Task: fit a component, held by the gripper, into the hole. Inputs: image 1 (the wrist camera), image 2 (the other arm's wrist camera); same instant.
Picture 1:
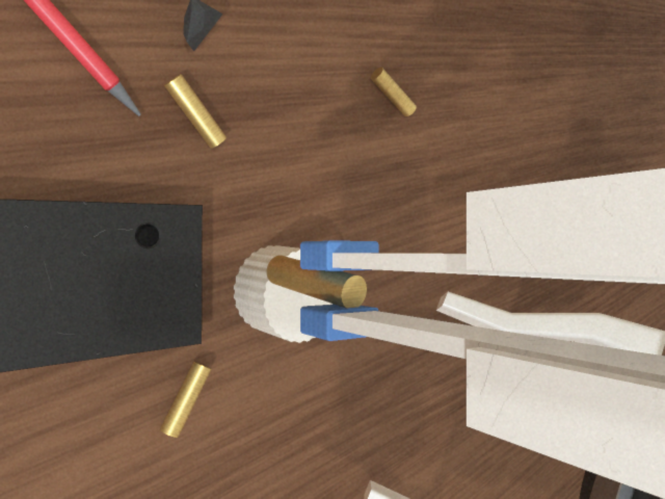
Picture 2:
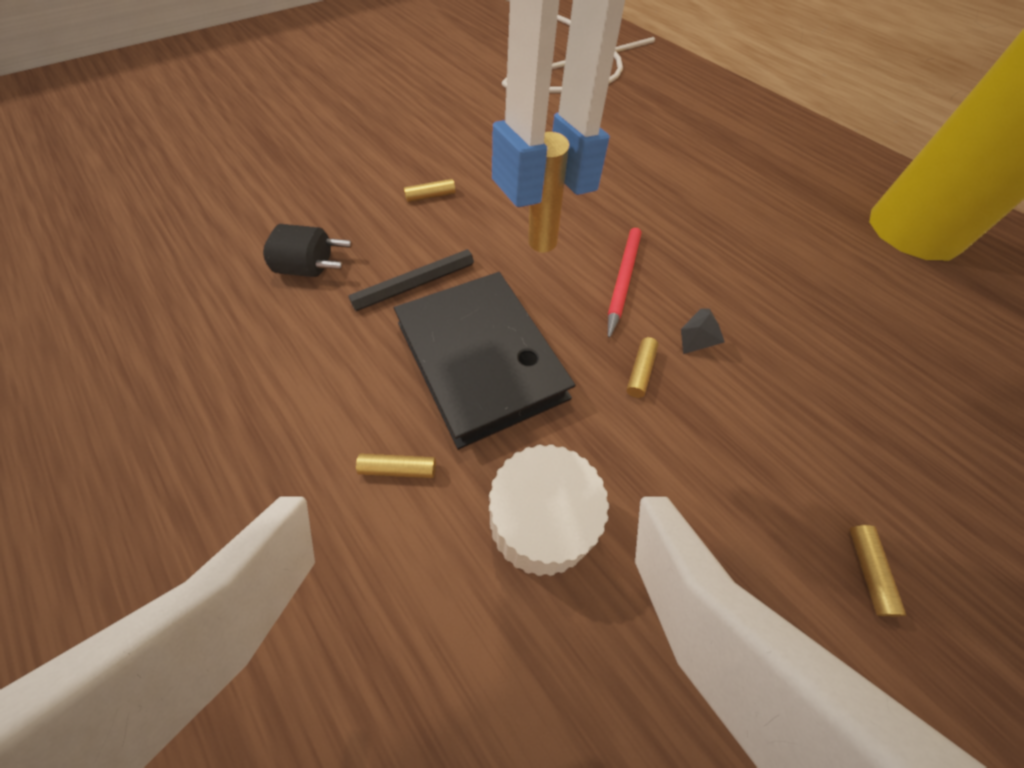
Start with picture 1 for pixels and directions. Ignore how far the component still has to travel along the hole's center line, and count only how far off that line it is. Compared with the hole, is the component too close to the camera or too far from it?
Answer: Too far
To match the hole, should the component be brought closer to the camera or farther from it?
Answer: Closer
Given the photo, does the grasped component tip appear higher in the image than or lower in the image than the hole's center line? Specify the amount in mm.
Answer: 5.1 mm lower
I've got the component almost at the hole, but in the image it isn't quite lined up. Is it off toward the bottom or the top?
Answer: bottom
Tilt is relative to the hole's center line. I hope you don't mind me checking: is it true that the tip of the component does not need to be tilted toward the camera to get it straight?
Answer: Yes
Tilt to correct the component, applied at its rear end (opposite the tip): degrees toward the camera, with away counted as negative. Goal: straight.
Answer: 5°
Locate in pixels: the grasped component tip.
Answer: [278, 269]
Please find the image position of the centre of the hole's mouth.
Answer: [148, 235]
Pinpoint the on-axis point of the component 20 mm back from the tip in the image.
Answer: [319, 282]
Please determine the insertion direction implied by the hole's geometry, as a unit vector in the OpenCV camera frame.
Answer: [-0.62, -0.07, 0.78]
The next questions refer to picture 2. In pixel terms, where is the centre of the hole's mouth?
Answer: [527, 357]
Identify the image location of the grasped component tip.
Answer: [542, 241]
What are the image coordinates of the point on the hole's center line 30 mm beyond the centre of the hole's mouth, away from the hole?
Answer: [532, 319]
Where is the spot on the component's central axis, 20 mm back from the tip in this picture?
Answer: [546, 191]
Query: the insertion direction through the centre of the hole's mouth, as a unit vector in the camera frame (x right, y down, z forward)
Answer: [-0.03, 0.52, 0.85]
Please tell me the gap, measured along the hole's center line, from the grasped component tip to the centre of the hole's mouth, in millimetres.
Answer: 87.1
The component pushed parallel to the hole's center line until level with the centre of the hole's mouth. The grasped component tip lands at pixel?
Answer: [526, 380]
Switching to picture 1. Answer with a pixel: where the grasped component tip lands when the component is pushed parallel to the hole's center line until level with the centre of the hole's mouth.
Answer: [175, 251]
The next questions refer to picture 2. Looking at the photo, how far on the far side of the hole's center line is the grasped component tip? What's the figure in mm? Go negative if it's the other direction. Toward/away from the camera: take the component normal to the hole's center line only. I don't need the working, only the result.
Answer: -14.0
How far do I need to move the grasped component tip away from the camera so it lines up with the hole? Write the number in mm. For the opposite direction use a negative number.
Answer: 14.0
